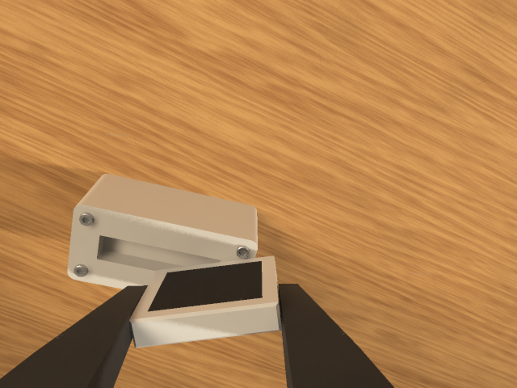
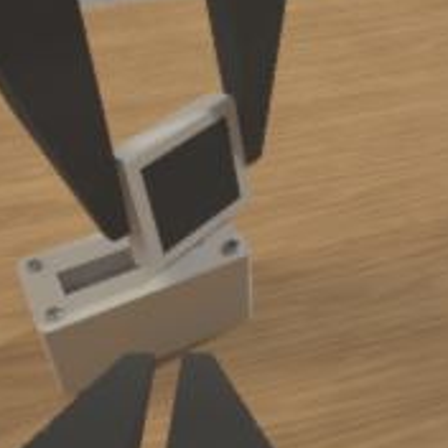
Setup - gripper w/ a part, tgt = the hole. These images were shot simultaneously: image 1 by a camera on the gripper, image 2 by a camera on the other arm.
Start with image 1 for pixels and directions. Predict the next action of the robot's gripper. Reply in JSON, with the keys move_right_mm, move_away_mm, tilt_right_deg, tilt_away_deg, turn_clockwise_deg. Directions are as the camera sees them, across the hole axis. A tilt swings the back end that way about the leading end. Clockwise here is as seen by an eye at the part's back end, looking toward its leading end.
{"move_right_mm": -24.0, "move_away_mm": 0.1, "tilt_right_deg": 3, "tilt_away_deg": 10, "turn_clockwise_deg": 21}
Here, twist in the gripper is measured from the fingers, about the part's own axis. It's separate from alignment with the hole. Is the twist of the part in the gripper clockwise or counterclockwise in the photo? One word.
counterclockwise
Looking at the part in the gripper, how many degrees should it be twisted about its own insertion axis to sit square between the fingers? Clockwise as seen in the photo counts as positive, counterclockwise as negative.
7°
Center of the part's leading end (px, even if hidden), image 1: (217, 273)
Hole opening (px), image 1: (159, 259)
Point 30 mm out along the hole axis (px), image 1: (142, 306)
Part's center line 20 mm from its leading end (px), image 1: (212, 295)
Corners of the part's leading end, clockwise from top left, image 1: (159, 271), (272, 257), (274, 276), (163, 289)
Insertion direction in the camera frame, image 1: [-0.01, -0.39, 0.92]
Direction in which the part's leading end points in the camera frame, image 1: [0.00, -0.22, 0.97]
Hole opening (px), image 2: (131, 258)
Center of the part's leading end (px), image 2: (196, 232)
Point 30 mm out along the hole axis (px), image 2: (117, 188)
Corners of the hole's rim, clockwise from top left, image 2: (55, 273), (191, 224), (204, 243), (65, 295)
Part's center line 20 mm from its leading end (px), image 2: (184, 183)
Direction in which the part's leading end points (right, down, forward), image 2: [0.16, 0.81, 0.56]
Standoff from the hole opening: 1.1 mm
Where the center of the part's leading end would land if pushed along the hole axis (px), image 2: (196, 234)
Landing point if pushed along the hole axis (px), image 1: (217, 272)
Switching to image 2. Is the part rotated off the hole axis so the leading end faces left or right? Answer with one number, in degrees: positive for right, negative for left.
6
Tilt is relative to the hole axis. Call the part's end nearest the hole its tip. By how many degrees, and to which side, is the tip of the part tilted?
6° to the right
